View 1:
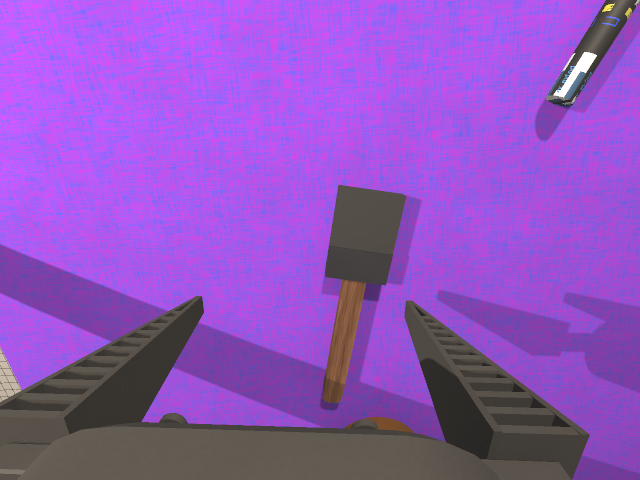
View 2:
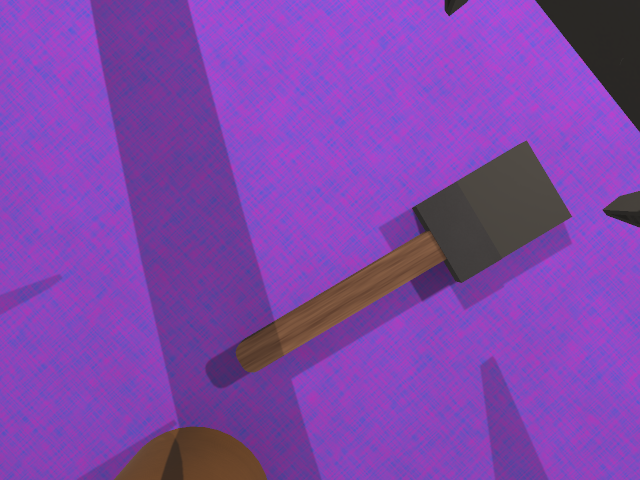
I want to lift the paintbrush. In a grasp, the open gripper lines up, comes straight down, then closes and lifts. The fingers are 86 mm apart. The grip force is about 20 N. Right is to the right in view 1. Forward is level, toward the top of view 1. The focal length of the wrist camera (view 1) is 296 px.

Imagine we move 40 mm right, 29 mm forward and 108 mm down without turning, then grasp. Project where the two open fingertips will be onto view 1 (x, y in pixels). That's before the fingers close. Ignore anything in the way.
(310, 194) and (427, 195)

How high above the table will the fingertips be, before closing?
6 mm

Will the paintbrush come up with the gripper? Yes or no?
Yes
